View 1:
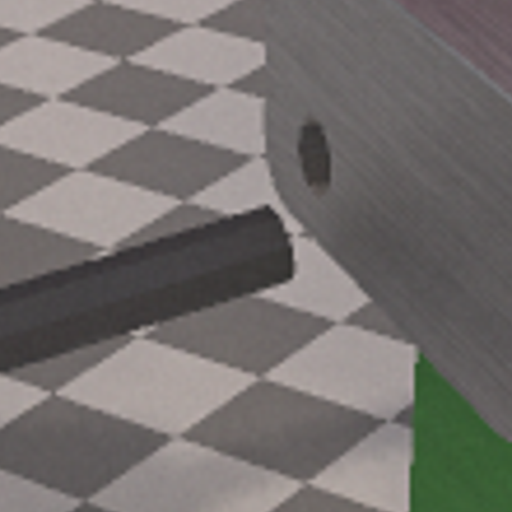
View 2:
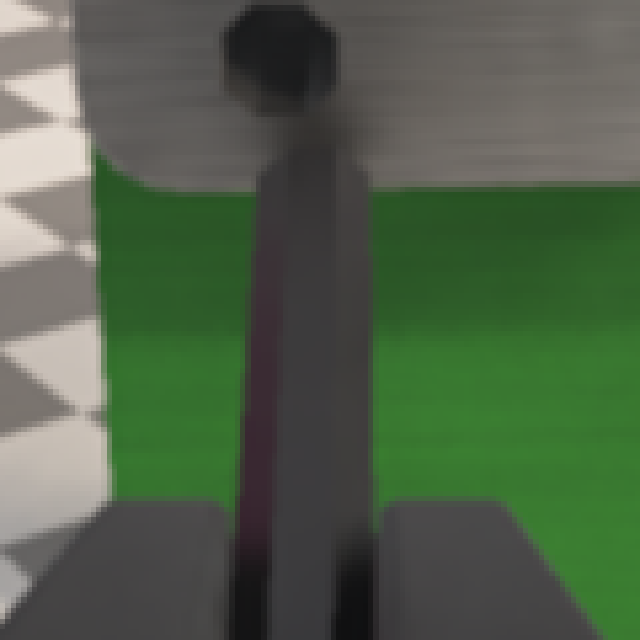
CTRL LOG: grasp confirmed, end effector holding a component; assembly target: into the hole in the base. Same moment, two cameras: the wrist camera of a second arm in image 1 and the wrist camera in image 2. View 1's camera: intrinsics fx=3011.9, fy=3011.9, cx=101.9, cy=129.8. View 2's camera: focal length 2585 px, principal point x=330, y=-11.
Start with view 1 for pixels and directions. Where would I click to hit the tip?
x=279, y=243
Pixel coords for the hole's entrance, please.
x=314, y=156
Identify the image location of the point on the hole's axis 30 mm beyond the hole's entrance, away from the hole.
x=26, y=198
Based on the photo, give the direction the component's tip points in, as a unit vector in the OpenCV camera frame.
[0.93, -0.28, 0.24]
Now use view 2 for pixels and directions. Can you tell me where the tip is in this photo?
x=314, y=195
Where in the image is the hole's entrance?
x=278, y=60
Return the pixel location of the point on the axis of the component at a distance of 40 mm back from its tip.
x=303, y=599
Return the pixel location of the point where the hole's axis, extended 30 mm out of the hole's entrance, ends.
x=256, y=238
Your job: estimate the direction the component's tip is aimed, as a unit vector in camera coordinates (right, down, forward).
[0.01, -0.45, 0.89]
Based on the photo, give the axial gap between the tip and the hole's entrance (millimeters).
4 mm
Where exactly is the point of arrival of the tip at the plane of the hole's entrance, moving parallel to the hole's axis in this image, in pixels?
x=316, y=170
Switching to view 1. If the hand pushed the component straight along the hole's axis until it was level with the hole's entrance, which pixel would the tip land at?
x=321, y=236
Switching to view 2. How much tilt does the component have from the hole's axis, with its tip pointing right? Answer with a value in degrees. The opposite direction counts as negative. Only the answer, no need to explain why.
-2
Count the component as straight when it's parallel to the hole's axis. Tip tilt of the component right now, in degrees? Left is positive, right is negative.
+2°
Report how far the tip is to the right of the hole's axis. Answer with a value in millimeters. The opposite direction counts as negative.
3
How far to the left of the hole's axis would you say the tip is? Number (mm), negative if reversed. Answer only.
-3
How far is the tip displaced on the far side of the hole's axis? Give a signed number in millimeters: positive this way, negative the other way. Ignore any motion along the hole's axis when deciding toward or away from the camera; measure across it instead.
7
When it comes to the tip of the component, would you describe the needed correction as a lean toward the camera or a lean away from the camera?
Away
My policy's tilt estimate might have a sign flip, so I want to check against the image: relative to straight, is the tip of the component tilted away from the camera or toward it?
The tip is tilted toward the camera.
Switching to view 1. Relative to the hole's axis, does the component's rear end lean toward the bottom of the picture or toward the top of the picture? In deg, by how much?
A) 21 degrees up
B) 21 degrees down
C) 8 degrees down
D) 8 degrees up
C
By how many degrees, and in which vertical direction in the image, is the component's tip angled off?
8° up
